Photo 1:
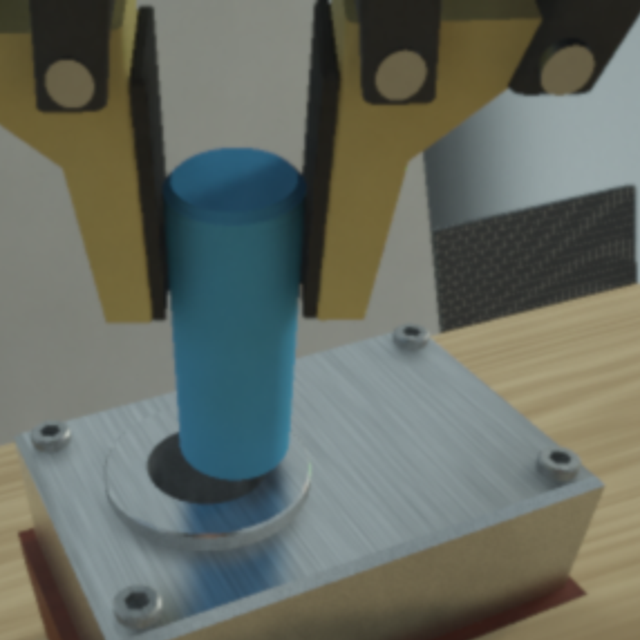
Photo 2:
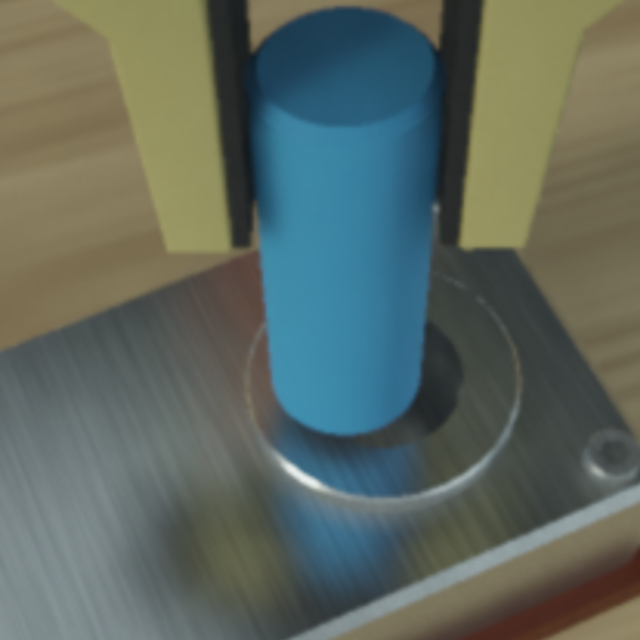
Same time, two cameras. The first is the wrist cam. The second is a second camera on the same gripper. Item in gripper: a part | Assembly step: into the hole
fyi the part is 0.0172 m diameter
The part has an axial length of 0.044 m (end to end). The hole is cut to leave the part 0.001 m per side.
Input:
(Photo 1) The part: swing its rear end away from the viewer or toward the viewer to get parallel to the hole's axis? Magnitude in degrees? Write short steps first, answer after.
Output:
Leading end at [234, 444]
30 mm back along its center line: [234, 279]
If it were straight, that would be at [235, 267]
The difference has a component of 11.7 px toward the viewer
At about 3.66 px/mm, that's 11.7 / 3.66 = 3.2 mm
Its rear end leans asin(3.2 / 30) = 6° that way, so its leading end points away from the viewer
Answer: Away, 6 degrees

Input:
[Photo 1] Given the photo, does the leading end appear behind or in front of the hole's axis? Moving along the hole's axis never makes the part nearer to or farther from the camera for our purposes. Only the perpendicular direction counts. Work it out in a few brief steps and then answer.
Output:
Photo 1: leading end at [234, 444], hole at [207, 463]
Photo 2: leading end at [345, 378], hole at [382, 376]
Let g be the gap along the axis, d the offset away from photo 1's camera, and s the offset to the right in photo 1
s ≈ 4.4 mm
In photo 1 it looks 2.8 mm out along the axis: 0.77 g + 0.64 d - 0.01 s = 2.8
In photo 2 it looks -0.4 mm out along the axis: 0.51 g - 0.86 d - 0.06 s = -0.4
Solving: g = 2.4 mm, d = 1.6 mm
Answer: Behind

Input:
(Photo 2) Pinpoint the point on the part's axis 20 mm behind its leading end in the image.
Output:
[345, 260]

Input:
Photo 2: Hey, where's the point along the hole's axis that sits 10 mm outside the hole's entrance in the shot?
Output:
[384, 330]

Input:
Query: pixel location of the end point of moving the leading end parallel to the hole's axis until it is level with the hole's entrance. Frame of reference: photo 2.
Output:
[345, 389]

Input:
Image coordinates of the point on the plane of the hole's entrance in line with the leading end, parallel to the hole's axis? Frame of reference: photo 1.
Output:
[234, 456]

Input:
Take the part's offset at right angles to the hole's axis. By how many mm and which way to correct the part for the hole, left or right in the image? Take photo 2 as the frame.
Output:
4.3 mm right

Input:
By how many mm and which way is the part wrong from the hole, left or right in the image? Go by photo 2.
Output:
4.3 mm left
